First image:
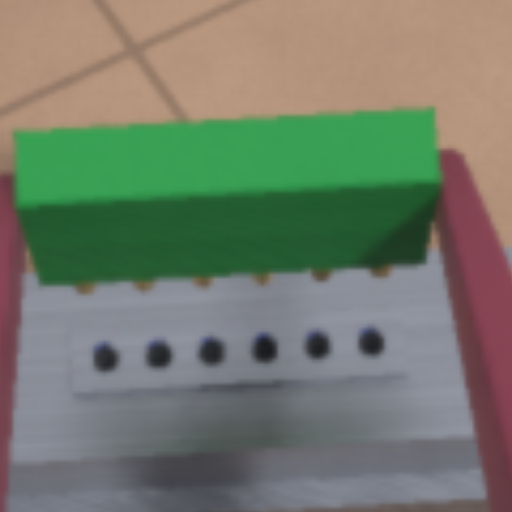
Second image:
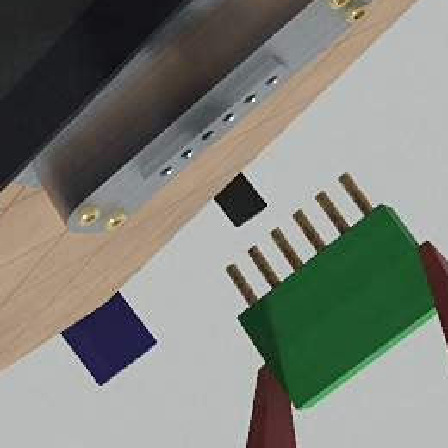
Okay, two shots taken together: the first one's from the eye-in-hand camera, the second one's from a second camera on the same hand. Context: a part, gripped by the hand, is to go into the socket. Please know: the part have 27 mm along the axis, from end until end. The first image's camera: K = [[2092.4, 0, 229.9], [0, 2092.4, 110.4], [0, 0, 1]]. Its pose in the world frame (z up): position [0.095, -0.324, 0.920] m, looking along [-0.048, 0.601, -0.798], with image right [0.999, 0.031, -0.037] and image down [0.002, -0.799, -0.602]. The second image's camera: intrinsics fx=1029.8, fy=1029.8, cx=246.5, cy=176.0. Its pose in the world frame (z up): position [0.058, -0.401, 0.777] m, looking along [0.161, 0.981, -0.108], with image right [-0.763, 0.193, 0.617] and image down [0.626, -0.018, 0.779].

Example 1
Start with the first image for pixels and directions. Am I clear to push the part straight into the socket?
Yes. It's lined up and straight, so push it straight in.
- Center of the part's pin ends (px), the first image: (232, 275)
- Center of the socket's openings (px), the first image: (238, 349)
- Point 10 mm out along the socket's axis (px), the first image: (236, 317)
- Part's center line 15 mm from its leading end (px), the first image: (229, 213)
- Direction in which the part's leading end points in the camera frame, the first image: [0.02, 0.40, 0.92]
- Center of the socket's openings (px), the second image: (218, 127)
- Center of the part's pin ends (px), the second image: (285, 222)
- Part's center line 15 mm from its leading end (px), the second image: (335, 293)
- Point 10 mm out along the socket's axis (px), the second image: (248, 170)
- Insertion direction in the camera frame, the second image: [-0.54, -0.77, 0.33]
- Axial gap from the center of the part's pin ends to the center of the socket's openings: 21.4 mm
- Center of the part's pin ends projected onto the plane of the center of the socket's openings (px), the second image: (218, 127)
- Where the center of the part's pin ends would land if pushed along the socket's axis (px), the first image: (238, 349)
